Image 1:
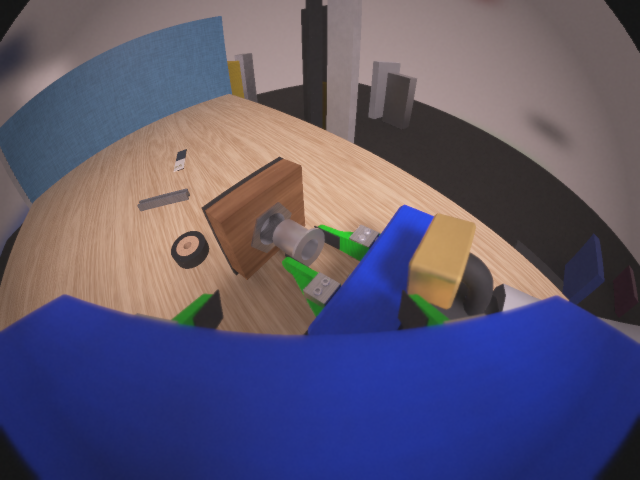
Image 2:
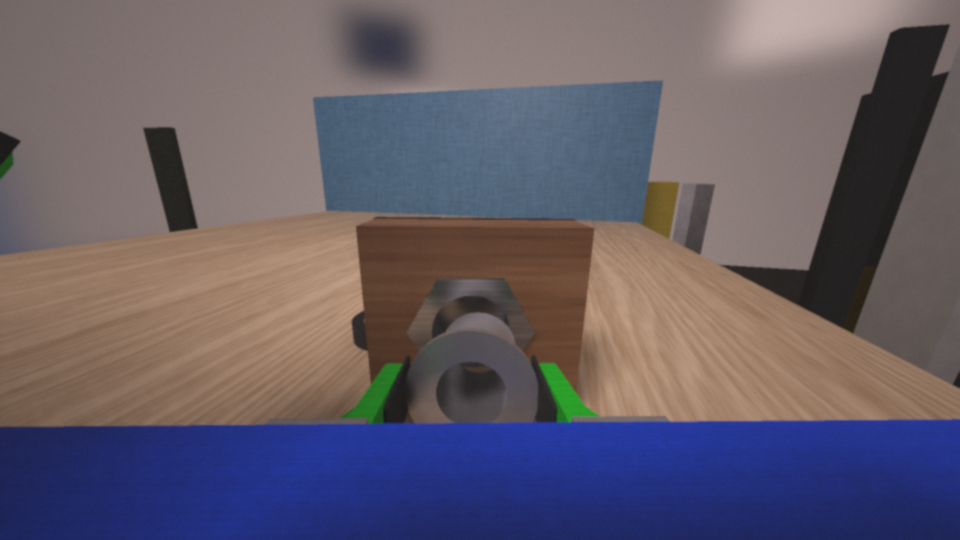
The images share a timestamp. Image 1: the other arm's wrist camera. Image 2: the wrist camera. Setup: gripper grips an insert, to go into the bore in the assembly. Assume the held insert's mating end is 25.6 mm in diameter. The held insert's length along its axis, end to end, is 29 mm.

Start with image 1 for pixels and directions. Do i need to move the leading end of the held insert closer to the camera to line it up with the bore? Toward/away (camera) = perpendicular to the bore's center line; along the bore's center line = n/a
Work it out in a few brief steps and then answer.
Image 1: leading end at [284, 233], bore at [272, 229]
Image 2: leading end at [478, 348], bore at [471, 332]
Let g be the gap along the axis, d the offset away from image 1's camera, and s the offset downward in image 1
s ≈ -2.2 mm
In image 1 it looks 10.1 mm out along the axis: 0.83 g + 0.56 d = 10.1
In image 2 it looks 2.7 mm across the axis (right is positive): 0.5 d - 0.86 s = 2.7
Solving: g = 11.1 mm, d = 1.6 mm
=> yes
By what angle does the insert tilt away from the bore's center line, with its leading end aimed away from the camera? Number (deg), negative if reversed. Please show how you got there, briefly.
If it were straight, the insert would be seen about 59° from end-on
It's seen about 51° from end-on
Its back end leans 59 - 51 = 8° closer to the camera, so its leading end points farther from the camera
=> 8
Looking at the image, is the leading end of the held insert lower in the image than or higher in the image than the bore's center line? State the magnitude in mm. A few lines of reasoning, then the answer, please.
Leading end at [284, 233], bore at [272, 229]
Gap along the axis ≈ 11.3 mm
Pushed straight in, it lands at [275, 227]
Its miss has a component of 2.6 px up in the image
Scale that way ≈ 1.17 px/mm
Offset = 2.6 / 1.17 = 2.2 mm
=> higher, 2.2 mm
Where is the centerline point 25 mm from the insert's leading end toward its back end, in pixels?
[305, 246]
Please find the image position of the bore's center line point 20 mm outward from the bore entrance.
[290, 239]
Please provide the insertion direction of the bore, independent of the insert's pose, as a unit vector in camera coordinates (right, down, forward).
[-0.80, -0.45, 0.41]
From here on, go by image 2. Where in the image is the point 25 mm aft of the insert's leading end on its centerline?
[472, 385]
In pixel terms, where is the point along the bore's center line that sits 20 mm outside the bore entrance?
[470, 361]
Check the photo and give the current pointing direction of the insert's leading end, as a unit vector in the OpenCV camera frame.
[0.06, -0.17, 0.98]
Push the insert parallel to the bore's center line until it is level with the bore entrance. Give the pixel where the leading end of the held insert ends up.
[478, 332]
